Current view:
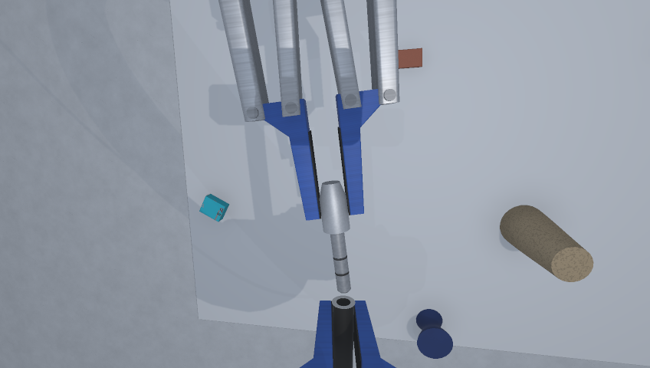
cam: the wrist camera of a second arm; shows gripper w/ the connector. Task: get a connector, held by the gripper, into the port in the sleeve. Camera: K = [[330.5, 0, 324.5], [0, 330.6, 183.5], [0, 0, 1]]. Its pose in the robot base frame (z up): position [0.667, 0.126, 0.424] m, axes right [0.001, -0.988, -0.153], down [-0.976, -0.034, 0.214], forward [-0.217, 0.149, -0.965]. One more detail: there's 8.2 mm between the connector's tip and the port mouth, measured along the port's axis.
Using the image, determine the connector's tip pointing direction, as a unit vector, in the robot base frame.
[-0.99, -0.13, 0.00]

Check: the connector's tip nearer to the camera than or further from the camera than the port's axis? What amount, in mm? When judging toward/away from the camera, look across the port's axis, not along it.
nearer, 3.8 mm

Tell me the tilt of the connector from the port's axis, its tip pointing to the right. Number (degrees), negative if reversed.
7

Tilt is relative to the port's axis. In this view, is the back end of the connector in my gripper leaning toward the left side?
Yes

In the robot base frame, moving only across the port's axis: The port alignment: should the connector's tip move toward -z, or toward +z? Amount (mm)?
-z, 3.8 mm

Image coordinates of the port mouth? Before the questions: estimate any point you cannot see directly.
(343, 302)

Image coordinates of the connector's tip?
(344, 290)

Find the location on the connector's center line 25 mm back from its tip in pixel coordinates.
(338, 239)

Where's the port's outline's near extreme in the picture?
(343, 306)

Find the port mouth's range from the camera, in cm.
16.8 cm

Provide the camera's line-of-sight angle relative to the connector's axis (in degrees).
61°

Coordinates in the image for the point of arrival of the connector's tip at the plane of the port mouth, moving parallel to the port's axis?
(344, 306)

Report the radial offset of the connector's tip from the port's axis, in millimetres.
3.9 mm
